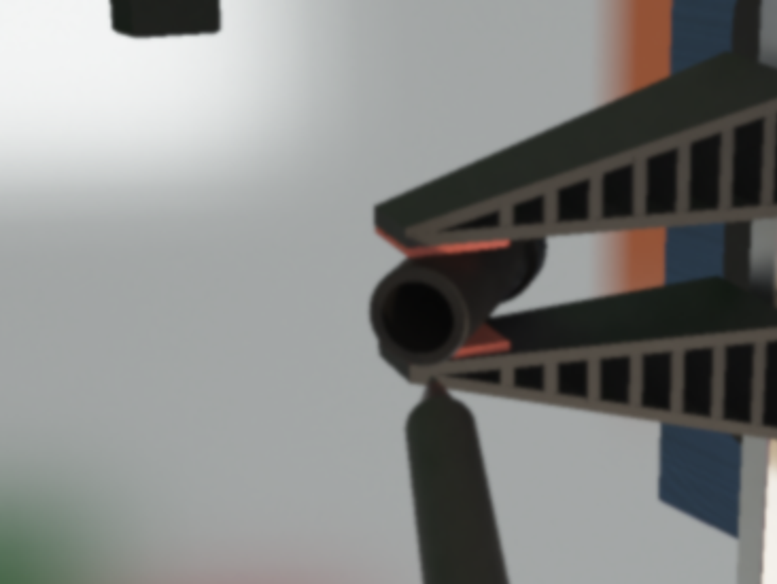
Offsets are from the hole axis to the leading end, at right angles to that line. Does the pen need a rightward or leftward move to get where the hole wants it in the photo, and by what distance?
Leftward, 2.7 mm

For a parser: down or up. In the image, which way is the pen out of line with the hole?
down

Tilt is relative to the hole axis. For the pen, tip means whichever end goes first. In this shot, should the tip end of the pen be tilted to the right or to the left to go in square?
It should be tilted to the right.
